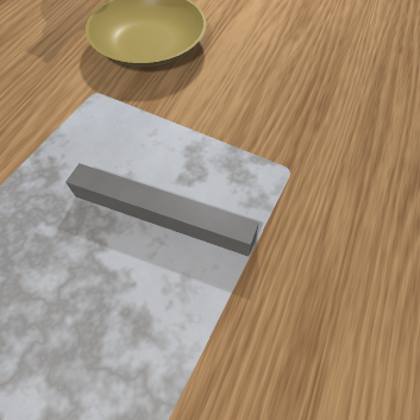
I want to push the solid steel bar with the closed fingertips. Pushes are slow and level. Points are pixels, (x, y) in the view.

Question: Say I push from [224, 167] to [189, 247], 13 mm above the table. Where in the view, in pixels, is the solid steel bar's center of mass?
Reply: [161, 208]

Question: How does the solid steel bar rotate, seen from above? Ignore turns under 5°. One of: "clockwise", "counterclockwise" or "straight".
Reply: clockwise
